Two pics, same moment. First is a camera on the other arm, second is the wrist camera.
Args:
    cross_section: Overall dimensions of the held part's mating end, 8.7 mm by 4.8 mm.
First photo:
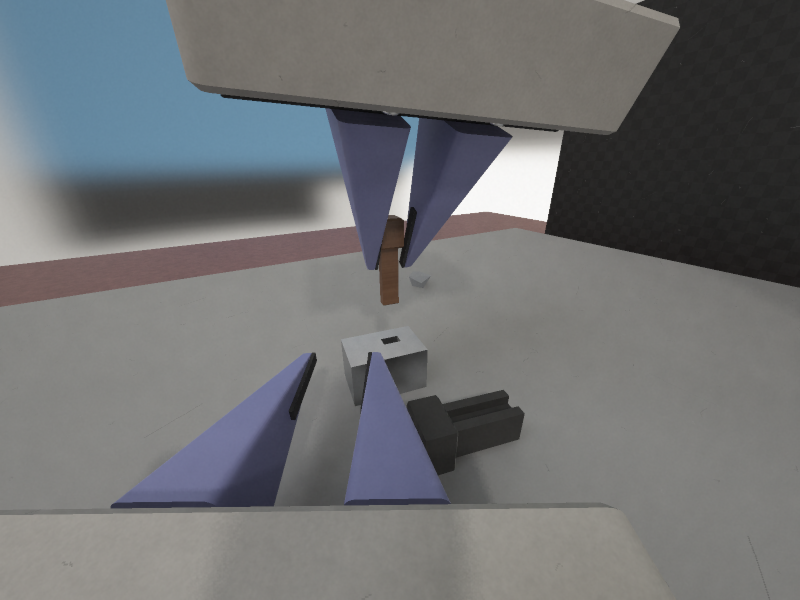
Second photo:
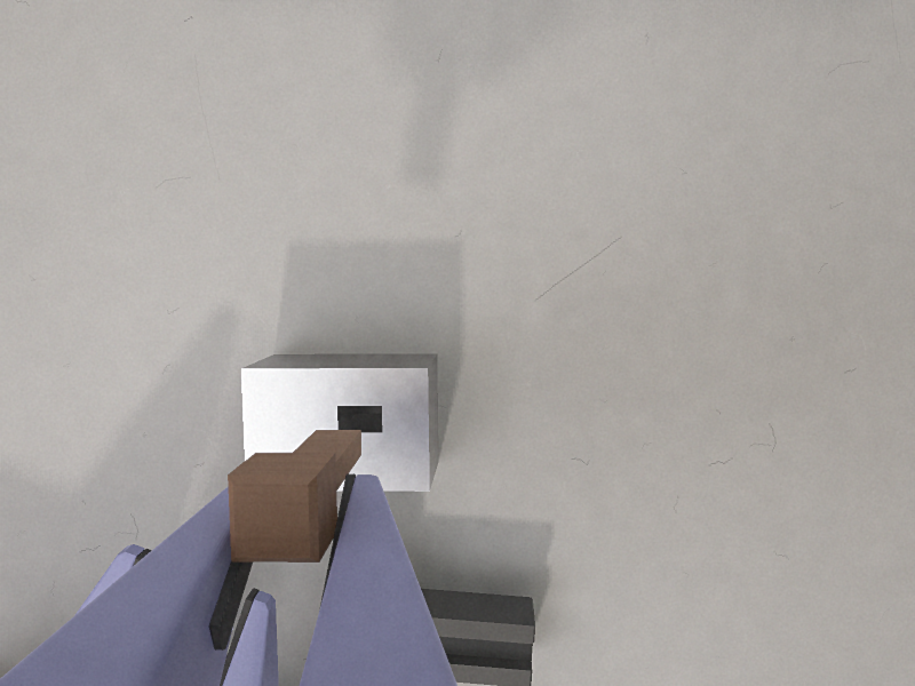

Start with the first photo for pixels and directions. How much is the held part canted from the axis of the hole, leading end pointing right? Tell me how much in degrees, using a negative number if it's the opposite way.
-0.2
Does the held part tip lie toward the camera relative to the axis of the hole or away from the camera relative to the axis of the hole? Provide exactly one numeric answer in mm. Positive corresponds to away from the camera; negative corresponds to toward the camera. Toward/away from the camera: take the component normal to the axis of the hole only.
1
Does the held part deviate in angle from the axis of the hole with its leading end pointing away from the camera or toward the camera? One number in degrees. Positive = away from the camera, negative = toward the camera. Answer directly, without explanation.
0.0
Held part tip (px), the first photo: (389, 303)
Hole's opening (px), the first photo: (390, 340)
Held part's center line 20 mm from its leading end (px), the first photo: (388, 267)
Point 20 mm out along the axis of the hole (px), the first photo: (389, 308)
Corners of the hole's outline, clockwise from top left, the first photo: (380, 339), (397, 335), (400, 341), (384, 344)
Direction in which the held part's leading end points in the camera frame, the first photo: [0.01, 0.91, 0.42]
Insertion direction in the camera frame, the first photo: [0.01, 0.91, 0.42]
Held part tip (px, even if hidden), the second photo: (339, 441)
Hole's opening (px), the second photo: (359, 419)
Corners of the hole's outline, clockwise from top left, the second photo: (337, 405), (381, 405), (382, 432), (338, 432)
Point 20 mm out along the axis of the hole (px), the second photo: (341, 440)
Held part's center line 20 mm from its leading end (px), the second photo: (314, 470)
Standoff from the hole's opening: 23 mm
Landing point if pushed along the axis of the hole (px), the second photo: (360, 417)
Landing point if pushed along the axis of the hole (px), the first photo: (390, 339)
